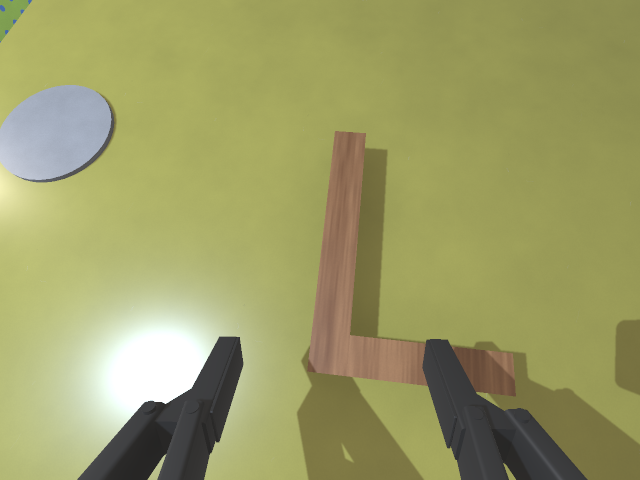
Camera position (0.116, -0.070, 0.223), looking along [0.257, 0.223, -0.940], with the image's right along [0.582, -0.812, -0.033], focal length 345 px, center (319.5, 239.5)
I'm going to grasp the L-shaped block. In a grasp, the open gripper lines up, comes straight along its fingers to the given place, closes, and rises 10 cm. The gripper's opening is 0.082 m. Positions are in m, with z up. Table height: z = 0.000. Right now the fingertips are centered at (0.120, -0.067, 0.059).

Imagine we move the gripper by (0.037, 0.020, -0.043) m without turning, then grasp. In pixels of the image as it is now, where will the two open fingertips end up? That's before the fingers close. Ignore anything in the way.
(272, 281) and (407, 282)

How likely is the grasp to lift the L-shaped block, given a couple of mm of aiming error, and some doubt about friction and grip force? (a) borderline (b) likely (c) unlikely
b

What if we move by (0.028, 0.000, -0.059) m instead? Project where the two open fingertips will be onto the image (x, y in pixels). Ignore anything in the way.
(293, 315) and (423, 317)

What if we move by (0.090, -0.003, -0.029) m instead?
(354, 227) and (493, 228)

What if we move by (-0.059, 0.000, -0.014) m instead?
(165, 463) and (349, 468)

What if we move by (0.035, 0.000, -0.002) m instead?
(288, 289) and (459, 291)
